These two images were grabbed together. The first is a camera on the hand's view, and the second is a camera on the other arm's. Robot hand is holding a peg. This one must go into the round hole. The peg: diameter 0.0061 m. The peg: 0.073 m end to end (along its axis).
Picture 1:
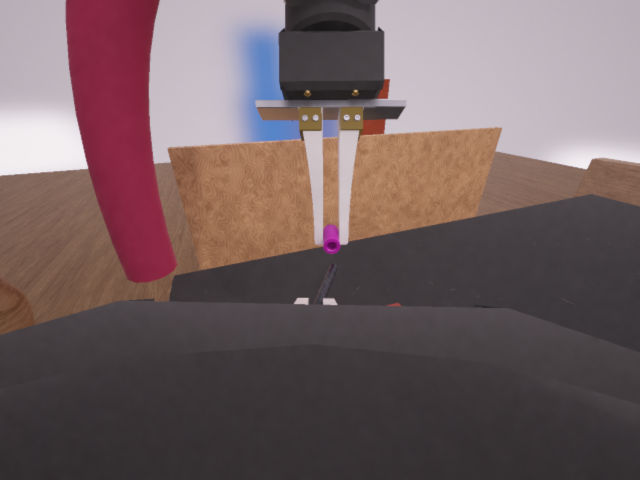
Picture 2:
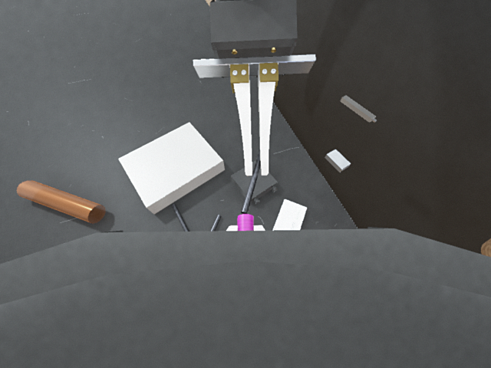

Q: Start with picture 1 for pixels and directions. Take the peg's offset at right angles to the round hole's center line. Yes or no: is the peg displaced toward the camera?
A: No

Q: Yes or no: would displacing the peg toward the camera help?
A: Yes

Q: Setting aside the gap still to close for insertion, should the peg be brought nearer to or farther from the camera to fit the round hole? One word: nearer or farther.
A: nearer

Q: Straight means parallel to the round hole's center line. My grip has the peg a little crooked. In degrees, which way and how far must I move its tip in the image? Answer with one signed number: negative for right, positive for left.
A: 16°

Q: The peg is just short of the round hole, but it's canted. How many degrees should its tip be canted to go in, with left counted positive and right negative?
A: +16°
